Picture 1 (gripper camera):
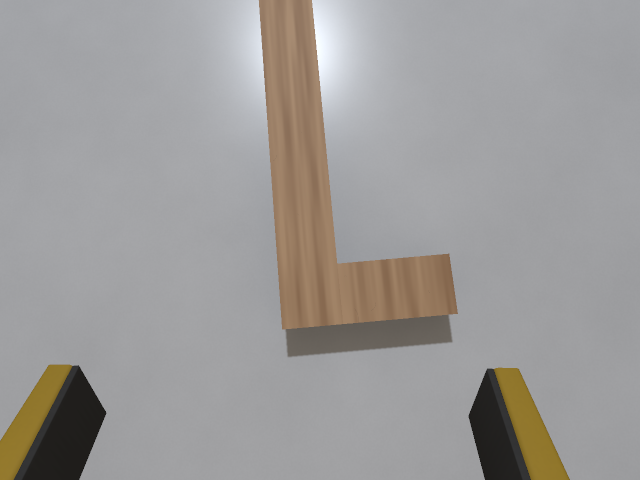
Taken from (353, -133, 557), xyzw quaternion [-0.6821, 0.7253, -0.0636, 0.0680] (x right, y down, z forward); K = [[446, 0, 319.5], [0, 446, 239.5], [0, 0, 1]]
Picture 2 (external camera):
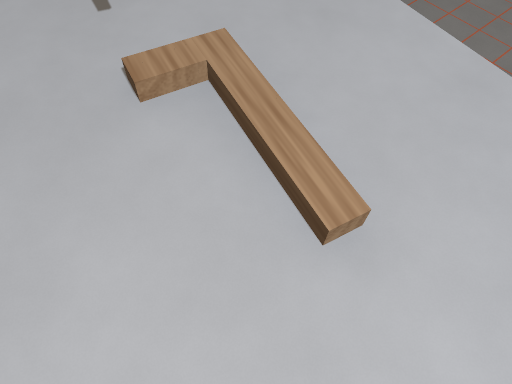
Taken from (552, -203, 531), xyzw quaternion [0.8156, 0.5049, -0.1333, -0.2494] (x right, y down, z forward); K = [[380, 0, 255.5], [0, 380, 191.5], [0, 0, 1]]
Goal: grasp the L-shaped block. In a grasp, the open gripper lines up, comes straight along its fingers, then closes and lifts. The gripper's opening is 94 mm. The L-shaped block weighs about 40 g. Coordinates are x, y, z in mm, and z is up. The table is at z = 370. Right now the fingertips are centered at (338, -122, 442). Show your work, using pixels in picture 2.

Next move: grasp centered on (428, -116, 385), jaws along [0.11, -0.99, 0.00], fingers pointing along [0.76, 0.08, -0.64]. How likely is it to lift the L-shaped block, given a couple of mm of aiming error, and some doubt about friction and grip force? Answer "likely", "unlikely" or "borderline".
Open fingertips: (208, 140) and (351, 74)
Their height above the table: 15 mm
Way in: clear.
The fingers overlap it by 12 mm from their tips.
Width at the pads: 22 mm
Once gripped, the pads press on it head-on.
Weight: about 40 g
Center of mass: (242, 107)
The pads can hold that.
Answer: likely
